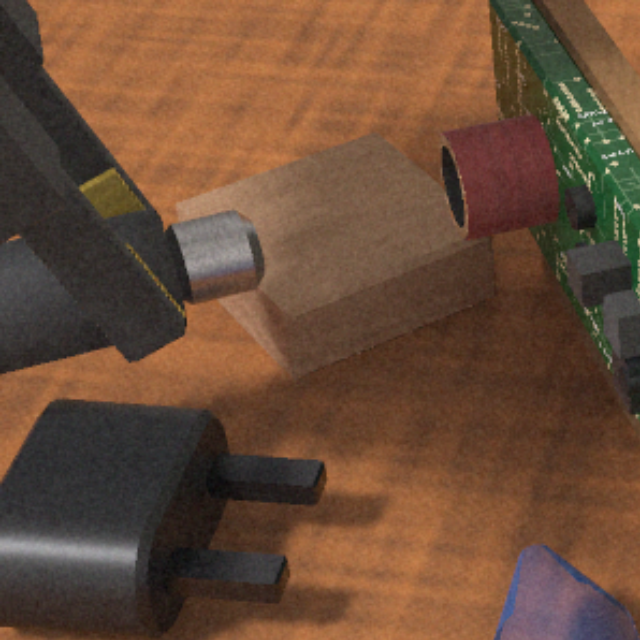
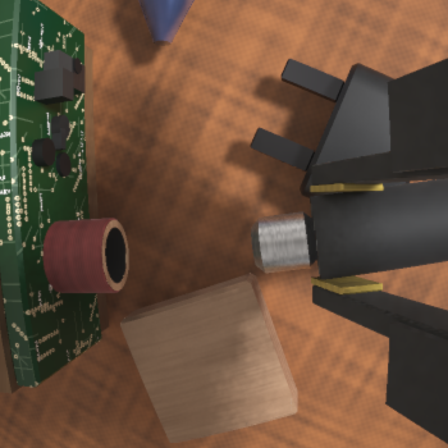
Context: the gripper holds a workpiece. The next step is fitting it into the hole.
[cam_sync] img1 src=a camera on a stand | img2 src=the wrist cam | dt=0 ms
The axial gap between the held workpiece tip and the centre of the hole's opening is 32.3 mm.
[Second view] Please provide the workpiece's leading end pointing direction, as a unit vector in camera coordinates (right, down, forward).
[-0.99, 0.13, 0.09]
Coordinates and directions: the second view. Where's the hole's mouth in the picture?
[116, 255]
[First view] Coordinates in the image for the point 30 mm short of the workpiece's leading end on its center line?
[64, 293]
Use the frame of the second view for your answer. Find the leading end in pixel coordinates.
[254, 246]
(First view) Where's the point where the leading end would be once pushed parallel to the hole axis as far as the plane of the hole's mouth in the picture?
[455, 205]
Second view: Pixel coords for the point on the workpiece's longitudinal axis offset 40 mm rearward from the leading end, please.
[425, 222]
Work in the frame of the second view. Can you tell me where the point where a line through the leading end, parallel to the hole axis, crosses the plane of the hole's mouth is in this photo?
[121, 252]
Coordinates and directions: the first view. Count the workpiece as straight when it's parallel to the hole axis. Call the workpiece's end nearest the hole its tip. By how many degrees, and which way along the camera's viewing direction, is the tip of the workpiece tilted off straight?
3° away from the camera
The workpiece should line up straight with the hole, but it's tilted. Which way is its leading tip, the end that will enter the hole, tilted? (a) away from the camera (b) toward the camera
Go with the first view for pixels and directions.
a
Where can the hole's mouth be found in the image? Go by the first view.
[453, 186]
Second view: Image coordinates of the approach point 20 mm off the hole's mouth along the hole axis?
[198, 251]
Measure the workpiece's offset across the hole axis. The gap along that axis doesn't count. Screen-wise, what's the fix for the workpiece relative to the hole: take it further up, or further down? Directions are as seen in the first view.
Take it further up on the screen.
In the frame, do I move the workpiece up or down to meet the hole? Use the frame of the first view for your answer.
up
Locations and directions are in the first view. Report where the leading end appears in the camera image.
[256, 246]
